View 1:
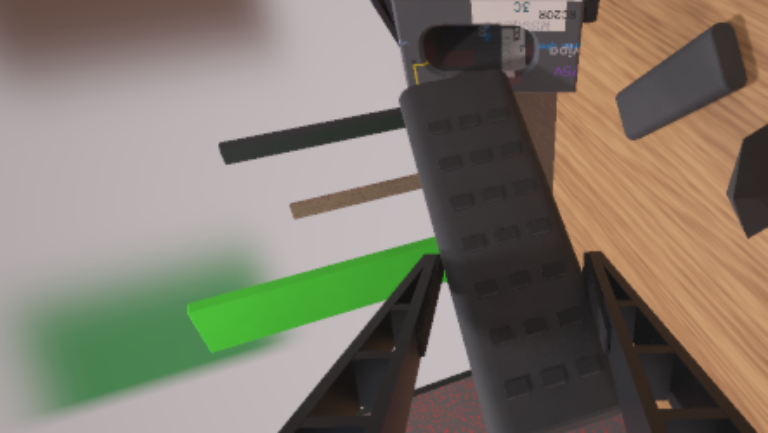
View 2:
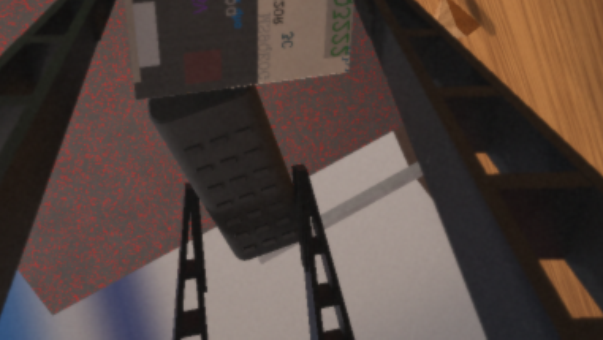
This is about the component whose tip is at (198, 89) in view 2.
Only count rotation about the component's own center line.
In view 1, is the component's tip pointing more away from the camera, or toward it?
away
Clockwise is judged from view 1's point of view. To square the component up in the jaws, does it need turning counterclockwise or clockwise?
counterclockwise
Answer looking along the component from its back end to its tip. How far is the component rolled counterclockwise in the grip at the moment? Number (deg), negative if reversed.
-1.7
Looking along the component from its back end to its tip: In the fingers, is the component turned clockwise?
yes
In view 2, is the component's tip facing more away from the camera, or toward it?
toward
